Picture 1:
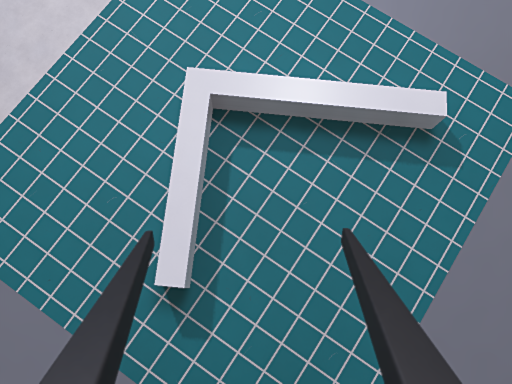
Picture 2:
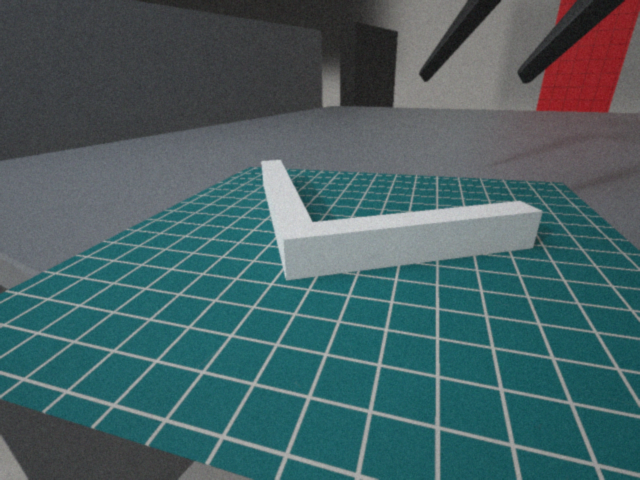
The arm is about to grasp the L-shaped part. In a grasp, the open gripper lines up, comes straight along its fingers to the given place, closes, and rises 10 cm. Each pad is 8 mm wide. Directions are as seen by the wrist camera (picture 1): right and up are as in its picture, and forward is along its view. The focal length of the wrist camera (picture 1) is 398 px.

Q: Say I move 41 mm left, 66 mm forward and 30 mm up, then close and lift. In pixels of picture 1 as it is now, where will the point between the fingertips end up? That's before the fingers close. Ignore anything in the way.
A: [178, 170]

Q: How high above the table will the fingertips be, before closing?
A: 25 mm

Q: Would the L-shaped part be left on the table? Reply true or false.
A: true
